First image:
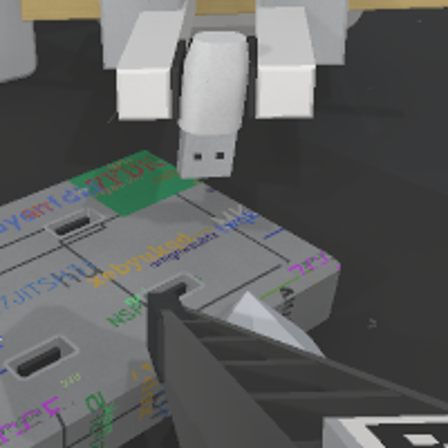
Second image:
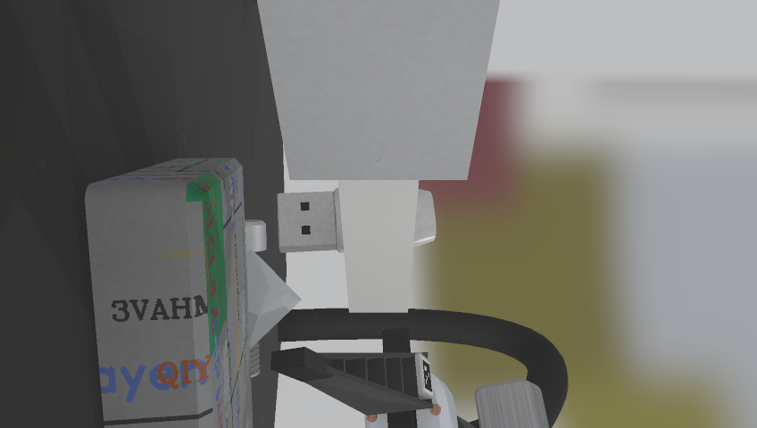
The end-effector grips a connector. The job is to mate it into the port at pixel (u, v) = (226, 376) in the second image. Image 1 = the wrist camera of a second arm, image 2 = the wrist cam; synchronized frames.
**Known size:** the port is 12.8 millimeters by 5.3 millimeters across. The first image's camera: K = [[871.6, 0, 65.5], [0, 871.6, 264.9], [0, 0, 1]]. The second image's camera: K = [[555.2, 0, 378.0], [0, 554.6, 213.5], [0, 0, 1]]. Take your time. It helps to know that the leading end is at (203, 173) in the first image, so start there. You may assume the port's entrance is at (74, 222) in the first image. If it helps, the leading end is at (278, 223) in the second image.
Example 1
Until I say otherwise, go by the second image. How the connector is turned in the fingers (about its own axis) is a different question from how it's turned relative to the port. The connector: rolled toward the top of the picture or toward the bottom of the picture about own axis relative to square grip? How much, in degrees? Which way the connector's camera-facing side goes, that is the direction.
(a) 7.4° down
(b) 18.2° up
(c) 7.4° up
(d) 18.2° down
d

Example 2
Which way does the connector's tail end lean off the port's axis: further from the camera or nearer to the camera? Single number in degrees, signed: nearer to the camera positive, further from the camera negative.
1.1

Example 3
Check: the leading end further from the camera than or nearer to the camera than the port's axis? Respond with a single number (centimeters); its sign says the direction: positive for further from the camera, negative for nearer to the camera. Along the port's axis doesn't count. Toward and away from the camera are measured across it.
0.53

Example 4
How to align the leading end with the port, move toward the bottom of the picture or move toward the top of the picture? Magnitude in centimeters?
3.02 cm down

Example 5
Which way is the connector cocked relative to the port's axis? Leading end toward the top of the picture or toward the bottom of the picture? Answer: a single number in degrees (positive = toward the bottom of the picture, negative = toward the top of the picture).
1.2

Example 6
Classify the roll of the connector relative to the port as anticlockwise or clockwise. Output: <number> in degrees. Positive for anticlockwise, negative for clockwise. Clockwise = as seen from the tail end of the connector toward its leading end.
-30.1
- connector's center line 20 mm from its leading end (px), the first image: (213, 93)
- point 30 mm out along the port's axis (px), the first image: (76, 106)
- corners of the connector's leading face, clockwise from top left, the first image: (176, 170), (225, 167), (230, 176), (180, 179)
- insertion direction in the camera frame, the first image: [-0.01, 0.81, 0.59]
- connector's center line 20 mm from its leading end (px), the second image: (372, 218)
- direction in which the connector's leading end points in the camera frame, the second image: [-0.99, 0.05, -0.12]
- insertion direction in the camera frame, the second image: [-0.99, 0.02, -0.14]
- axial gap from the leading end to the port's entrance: 1.02 cm
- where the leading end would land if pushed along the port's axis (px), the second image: (229, 224)
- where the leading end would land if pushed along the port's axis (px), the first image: (199, 210)
